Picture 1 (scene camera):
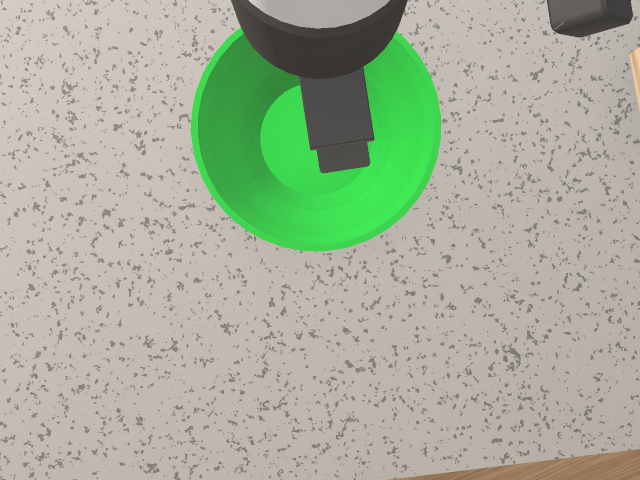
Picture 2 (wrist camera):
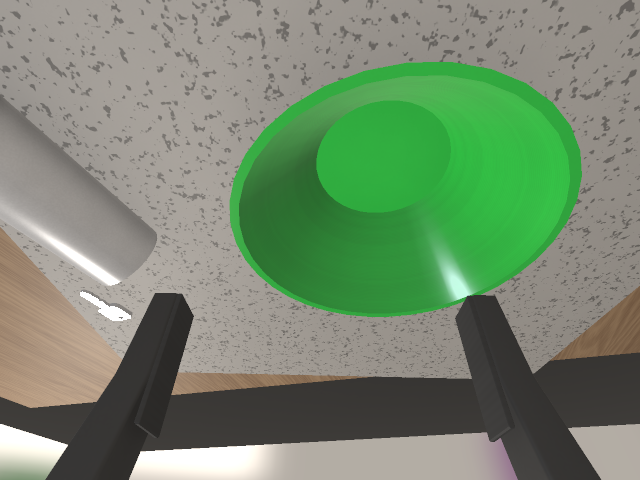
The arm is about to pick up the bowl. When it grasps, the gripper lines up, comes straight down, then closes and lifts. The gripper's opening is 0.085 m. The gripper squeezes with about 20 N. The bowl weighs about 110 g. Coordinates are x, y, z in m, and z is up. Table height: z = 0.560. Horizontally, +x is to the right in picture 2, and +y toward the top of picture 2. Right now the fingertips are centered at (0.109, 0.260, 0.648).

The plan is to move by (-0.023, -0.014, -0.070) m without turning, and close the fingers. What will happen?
It swings in the fingers, since they grip too far from its center of mass.

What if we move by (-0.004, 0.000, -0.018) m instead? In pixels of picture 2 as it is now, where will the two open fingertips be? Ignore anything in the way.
(191, 260) and (436, 262)

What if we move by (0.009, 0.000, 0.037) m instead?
(185, 436) and (538, 440)
